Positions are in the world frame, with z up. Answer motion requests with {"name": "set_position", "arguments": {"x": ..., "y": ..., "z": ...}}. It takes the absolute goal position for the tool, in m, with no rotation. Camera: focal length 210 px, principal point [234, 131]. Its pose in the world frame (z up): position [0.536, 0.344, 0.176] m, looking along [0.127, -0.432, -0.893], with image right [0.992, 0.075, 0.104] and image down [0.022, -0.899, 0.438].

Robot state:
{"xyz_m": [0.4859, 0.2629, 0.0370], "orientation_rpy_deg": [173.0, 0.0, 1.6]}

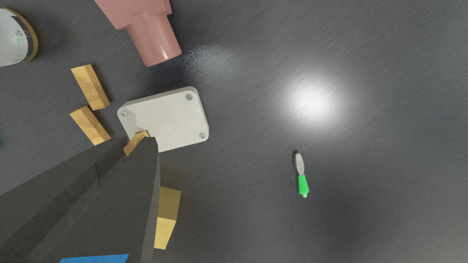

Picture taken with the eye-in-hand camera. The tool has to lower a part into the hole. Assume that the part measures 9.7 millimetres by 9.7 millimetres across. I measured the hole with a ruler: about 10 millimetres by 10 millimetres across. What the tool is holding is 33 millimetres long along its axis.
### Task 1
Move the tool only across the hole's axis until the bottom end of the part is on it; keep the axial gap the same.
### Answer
{"name": "set_position", "arguments": {"x": 0.4859, "y": 0.2627, "z": 0.0370}}
